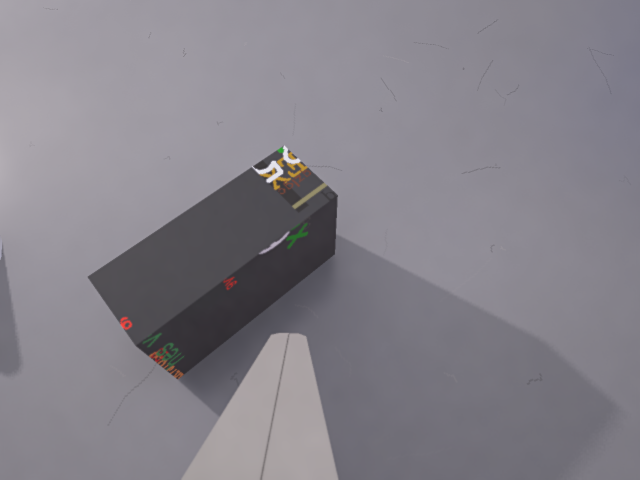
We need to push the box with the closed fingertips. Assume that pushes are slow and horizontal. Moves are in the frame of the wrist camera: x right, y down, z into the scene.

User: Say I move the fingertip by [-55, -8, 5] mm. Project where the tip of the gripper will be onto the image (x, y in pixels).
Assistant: [79, 306]

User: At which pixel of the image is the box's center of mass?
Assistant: [230, 263]

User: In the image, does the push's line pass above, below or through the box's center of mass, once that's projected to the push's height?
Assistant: Below it

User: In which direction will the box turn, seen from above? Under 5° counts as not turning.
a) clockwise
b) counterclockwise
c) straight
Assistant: a

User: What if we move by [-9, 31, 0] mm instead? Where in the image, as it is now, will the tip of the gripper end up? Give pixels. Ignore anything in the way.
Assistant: [254, 462]
